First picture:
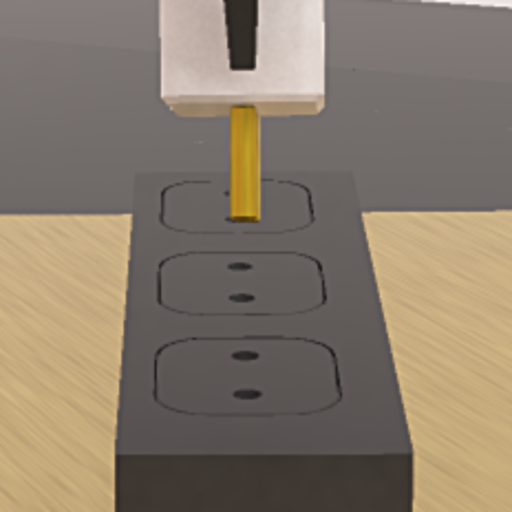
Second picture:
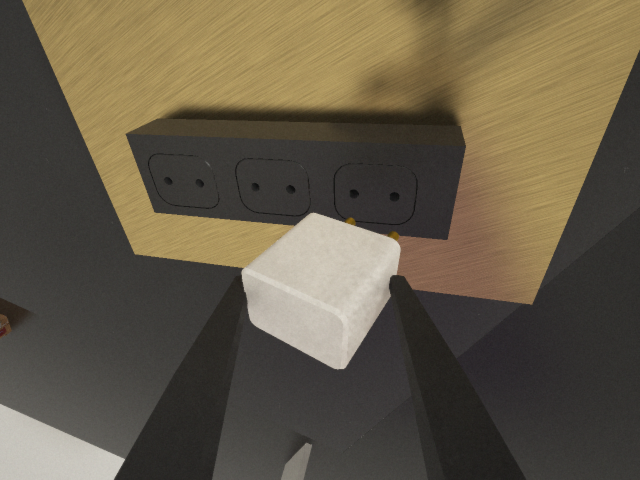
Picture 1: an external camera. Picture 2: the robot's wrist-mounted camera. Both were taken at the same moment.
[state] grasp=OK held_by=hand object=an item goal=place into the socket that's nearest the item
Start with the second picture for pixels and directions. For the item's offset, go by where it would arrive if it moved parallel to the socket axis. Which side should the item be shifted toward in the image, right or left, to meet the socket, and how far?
Left, 3 mm
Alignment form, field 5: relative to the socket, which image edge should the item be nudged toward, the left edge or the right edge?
Left edge
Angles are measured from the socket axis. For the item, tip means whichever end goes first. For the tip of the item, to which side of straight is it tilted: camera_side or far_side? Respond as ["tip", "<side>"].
["tip", "camera_side"]
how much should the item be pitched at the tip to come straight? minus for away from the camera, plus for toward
-3°
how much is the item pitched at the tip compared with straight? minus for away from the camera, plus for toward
+3°
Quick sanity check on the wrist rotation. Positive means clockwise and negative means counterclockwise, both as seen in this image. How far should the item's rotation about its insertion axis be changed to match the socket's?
-3°
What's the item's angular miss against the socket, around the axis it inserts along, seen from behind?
3 degrees clockwise
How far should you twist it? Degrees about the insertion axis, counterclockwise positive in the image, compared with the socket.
+3
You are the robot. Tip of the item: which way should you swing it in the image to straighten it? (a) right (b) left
b
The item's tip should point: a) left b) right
a
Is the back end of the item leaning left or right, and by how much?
Left, 18°
